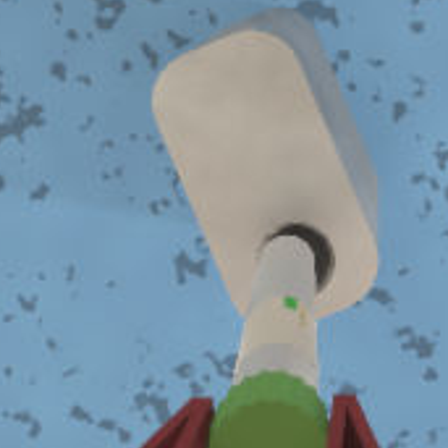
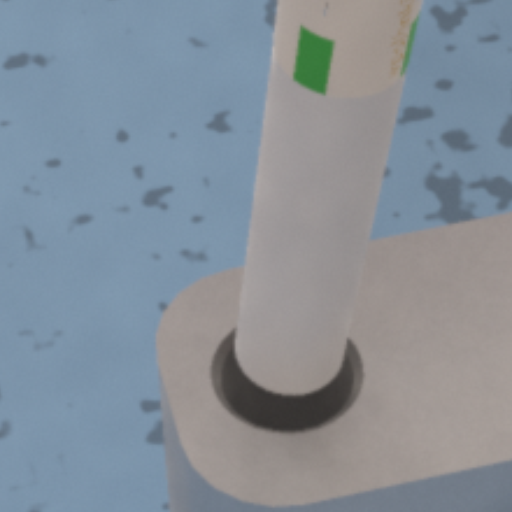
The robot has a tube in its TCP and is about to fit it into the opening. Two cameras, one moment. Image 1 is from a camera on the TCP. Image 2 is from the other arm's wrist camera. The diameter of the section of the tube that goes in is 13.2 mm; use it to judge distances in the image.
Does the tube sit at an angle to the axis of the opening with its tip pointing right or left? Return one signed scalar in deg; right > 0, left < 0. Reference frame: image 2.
-5

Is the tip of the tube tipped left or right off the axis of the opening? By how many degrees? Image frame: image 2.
5° left

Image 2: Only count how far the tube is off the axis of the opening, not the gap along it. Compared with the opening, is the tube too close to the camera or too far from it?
Too far

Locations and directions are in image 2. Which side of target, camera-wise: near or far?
Far.

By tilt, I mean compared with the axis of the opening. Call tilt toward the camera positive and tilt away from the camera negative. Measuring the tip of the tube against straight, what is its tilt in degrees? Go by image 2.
-5°

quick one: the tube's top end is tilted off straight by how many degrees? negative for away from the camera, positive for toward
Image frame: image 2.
+5°
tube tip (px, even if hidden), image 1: (286, 262)
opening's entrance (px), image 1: (296, 261)
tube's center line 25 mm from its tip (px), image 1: (284, 290)
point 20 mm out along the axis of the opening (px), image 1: (288, 292)
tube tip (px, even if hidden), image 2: (288, 353)
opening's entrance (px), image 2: (287, 371)
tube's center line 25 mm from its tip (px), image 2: (310, 229)
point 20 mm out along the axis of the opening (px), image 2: (288, 263)
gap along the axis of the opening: 1 mm
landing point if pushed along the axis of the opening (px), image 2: (288, 357)
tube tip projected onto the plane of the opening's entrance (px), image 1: (287, 261)
